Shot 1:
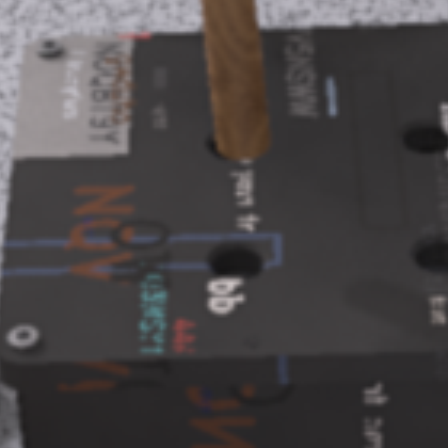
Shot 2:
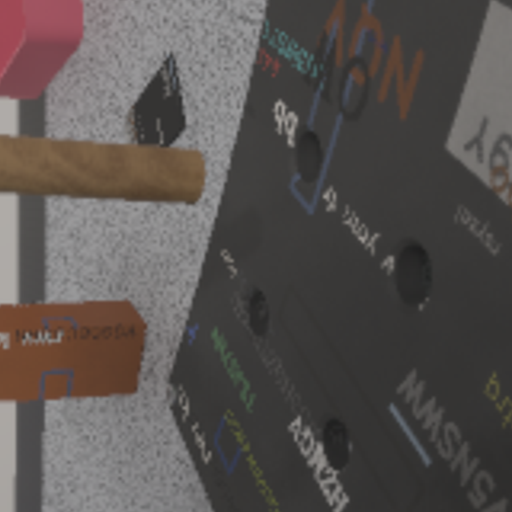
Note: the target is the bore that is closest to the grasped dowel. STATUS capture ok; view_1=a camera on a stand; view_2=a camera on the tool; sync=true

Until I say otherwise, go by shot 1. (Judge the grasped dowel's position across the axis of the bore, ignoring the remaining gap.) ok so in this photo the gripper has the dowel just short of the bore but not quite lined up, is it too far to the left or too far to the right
too far to the right
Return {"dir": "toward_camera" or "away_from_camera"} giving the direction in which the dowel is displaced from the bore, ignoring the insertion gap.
{"dir": "away_from_camera"}
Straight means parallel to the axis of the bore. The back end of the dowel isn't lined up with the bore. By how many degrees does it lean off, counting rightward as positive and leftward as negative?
-3°
